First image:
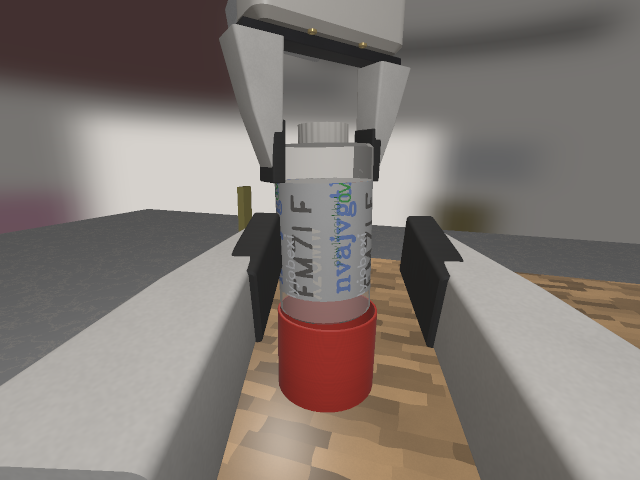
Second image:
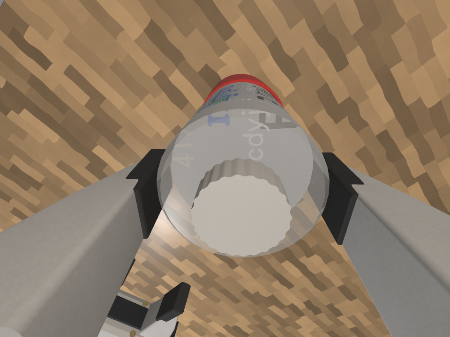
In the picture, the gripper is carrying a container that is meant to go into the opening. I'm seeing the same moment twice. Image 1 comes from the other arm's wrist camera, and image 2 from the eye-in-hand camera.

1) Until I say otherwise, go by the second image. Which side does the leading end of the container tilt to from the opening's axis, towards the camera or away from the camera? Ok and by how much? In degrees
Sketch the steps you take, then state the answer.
If it were straight, the container would be seen about 15° from end-on
It's seen about 14° from end-on
Its back end leans 15 - 14 = 1° towards the camera, so its leading end points away from the camera
Final answer: 1° away
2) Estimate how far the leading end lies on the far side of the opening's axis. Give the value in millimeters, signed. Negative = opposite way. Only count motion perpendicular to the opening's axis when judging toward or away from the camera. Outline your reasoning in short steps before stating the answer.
The second image: leading end at [240, 123], opening at [241, 125]
The first image: leading end at [325, 304], opening at [327, 306]
Let g be the gap along the axis, d the offset away from the second image's camera, and s the offset to the right in the second image
s ≈ -0.6 mm
In the second image it looks -1.3 mm out along the axis: 0.27 g + 0.96 d + 0.01 s = -1.3
In the first image it looks 1.4 mm out along the axis: 0.9 g - 0.31 d + 0.29 s = 1.4
Solving: g = 1.2 mm, d = -1.7 mm
Final answer: -1.7
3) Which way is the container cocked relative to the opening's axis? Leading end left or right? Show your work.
Leading end at [240, 123]
50 mm back along its center line: [240, 144]
If it were straight, that would be at [243, 146]
The difference has a component of 2.3 px left
At about 1.71 px/mm, that's 2.3 / 1.71 = 1.3 mm
Its back end leans asin(1.3 / 50) = 1° that way, so its leading end points right
Final answer: Right
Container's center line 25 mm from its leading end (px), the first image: [324, 270]
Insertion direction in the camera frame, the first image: [-0.02, 0.97, 0.24]
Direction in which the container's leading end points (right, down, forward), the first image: [0.01, 0.97, 0.24]
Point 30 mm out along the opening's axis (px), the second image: [243, 137]
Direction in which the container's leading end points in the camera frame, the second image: [0.07, -0.43, 0.90]
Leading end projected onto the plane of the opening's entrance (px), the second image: [240, 123]
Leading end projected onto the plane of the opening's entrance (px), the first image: [325, 305]
